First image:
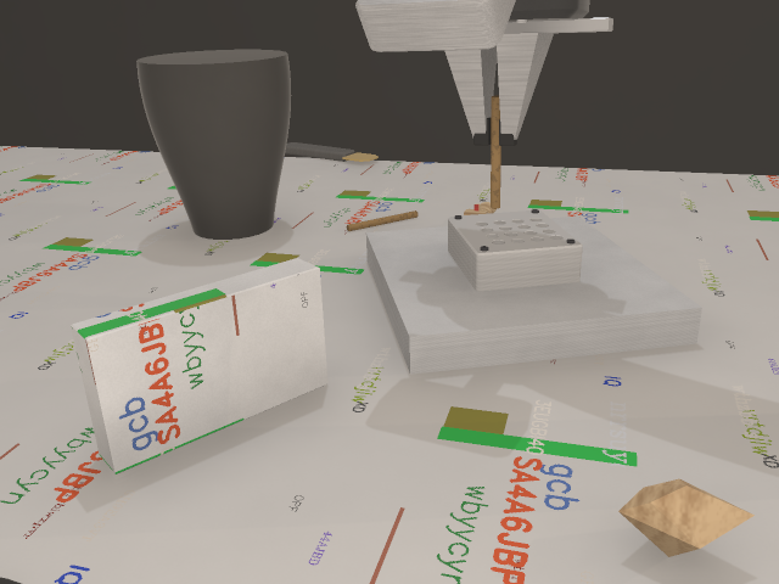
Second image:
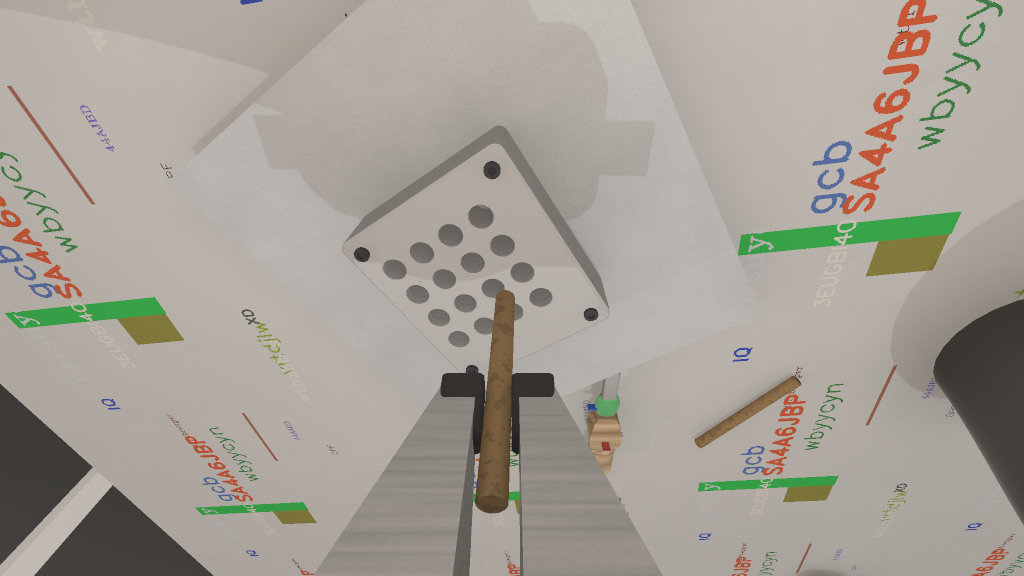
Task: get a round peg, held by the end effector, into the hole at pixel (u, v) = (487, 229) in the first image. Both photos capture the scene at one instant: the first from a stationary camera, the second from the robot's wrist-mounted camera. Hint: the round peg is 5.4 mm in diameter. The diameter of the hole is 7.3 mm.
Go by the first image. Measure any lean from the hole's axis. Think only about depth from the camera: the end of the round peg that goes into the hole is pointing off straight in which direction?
Away from the camera
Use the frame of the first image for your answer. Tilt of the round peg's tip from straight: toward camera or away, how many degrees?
Away, 2°
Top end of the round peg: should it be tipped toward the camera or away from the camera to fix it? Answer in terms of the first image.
away
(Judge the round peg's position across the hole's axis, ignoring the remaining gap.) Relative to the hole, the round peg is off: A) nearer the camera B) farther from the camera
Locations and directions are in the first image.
A
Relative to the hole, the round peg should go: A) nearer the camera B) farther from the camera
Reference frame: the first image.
B
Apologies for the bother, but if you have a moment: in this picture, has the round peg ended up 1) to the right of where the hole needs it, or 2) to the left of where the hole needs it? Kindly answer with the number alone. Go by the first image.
1
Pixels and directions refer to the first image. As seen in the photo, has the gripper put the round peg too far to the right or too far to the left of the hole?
It has put it too far to the right.
